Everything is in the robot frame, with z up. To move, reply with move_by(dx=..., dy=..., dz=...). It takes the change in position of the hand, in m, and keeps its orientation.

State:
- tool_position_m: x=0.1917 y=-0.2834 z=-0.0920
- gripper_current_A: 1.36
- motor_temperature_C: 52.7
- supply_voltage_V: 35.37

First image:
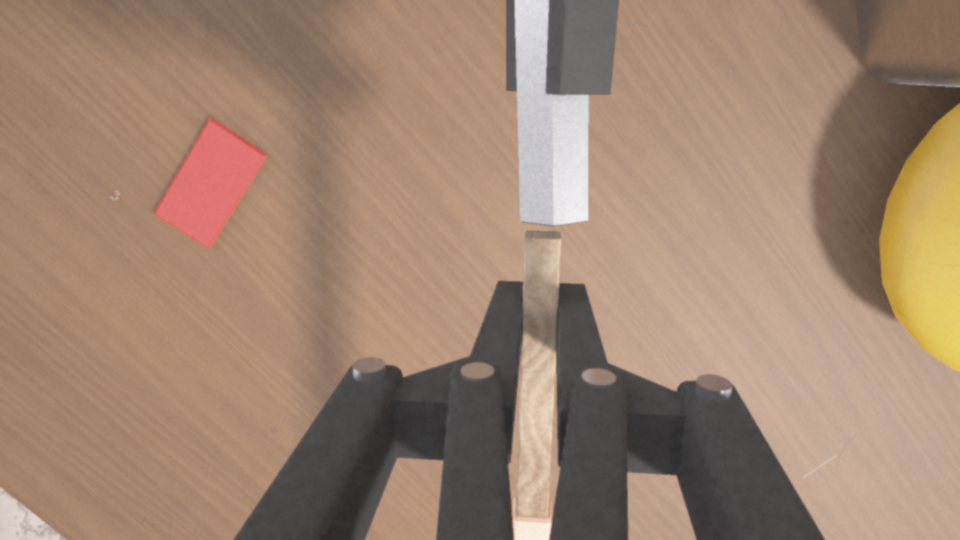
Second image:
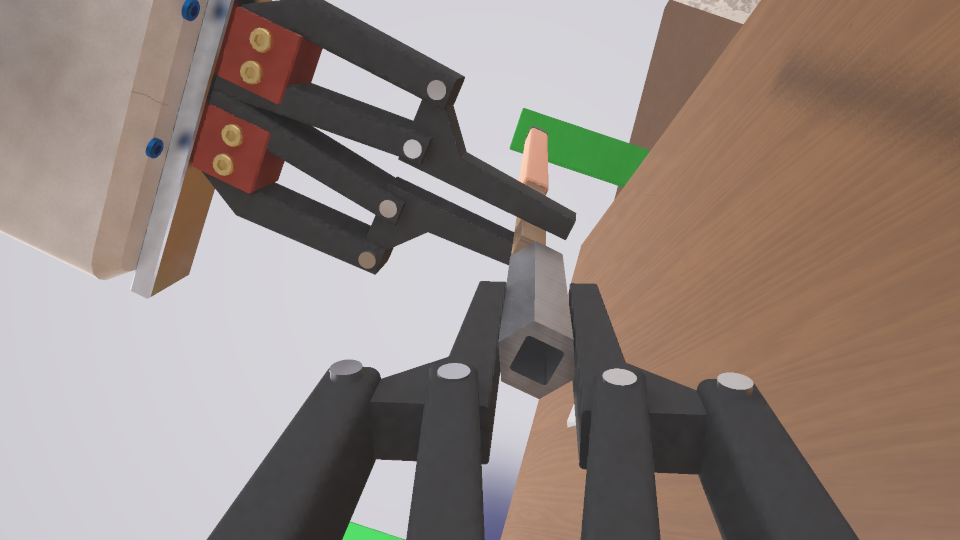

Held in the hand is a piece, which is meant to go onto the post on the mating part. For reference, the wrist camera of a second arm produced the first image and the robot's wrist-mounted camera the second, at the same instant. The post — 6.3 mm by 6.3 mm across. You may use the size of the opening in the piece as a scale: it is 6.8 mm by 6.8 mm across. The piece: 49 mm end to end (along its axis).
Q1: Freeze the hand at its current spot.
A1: move_by(dx=0.0000, dy=0.0000, dz=0.0000)
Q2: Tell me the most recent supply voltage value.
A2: 35.37 V
